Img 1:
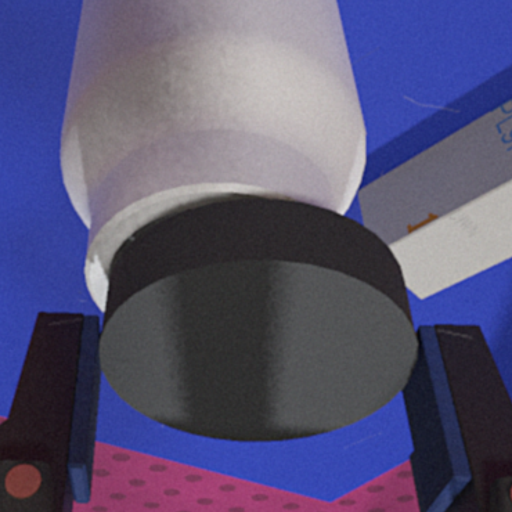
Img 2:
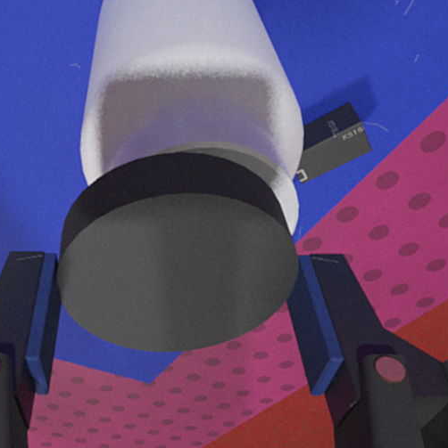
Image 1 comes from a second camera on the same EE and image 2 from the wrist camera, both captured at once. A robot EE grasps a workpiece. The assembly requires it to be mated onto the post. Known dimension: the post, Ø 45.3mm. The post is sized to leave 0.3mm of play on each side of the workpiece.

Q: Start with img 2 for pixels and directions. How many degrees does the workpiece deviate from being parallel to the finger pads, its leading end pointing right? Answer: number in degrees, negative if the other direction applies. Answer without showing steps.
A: -2
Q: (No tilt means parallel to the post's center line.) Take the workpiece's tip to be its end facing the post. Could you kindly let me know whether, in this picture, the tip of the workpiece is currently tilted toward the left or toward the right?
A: The tip is tilted toward the left.
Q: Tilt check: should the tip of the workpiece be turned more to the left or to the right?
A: right
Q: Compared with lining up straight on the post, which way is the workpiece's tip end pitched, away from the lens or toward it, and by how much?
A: Toward the lens, 2°
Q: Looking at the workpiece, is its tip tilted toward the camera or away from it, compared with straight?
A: toward
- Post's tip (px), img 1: (214, 282)
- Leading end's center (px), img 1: (252, 305)
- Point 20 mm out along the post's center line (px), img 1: (216, 379)
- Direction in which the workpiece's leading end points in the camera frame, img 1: [0.07, -0.77, 0.63]
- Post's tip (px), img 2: (199, 229)
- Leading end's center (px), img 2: (172, 245)
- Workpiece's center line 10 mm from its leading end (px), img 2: (176, 279)
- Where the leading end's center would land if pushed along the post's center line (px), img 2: (171, 230)
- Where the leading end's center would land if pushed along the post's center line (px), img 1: (251, 282)
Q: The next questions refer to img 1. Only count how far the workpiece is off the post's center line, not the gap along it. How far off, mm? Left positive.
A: -6.4 mm
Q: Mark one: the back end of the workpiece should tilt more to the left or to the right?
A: right
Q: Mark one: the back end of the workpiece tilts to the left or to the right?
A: left
